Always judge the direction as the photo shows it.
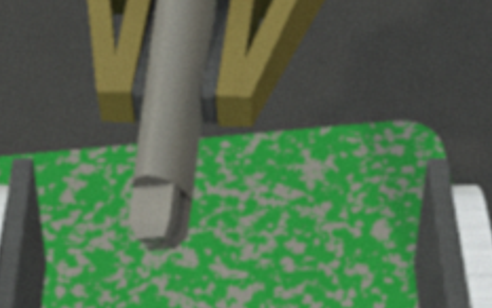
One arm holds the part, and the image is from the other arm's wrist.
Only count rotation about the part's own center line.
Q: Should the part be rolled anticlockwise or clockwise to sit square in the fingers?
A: clockwise

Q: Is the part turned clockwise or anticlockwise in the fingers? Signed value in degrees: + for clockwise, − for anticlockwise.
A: -17
